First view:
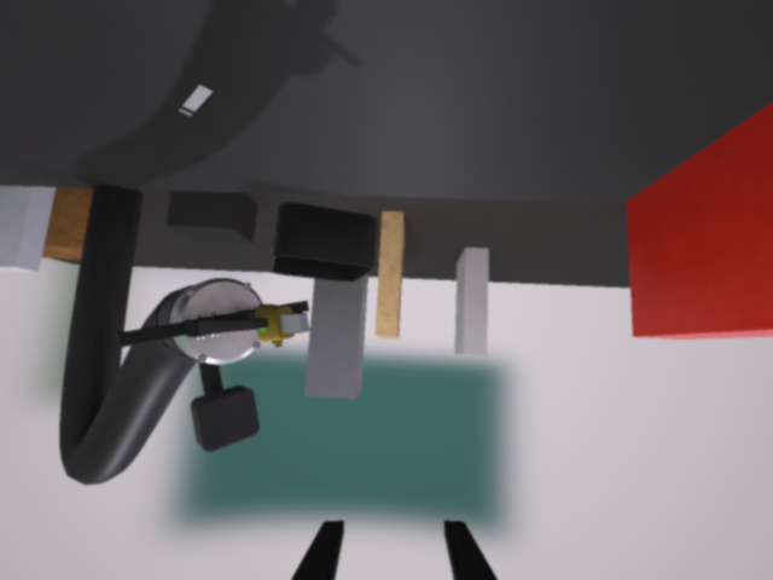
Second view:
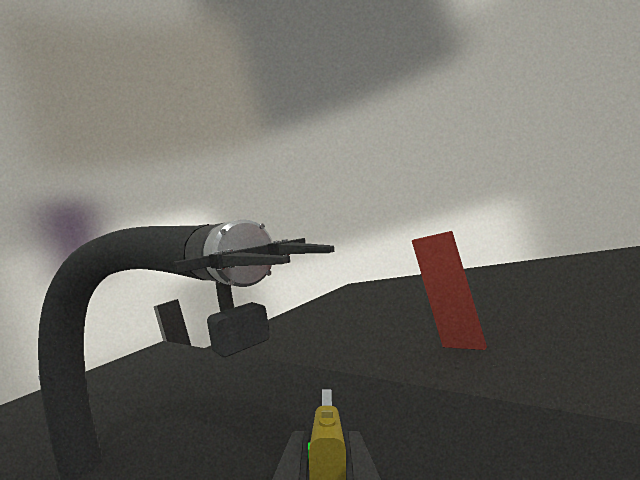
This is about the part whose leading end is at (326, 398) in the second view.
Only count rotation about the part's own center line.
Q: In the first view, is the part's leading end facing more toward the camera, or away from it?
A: toward
